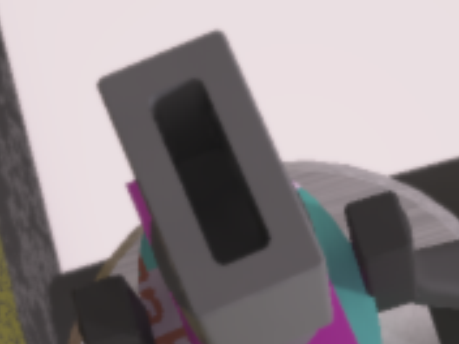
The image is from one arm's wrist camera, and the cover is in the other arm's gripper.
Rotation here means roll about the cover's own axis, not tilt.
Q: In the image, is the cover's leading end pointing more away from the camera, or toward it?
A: toward

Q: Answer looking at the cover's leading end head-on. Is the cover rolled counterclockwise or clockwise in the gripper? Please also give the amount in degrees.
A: counterclockwise, 7°
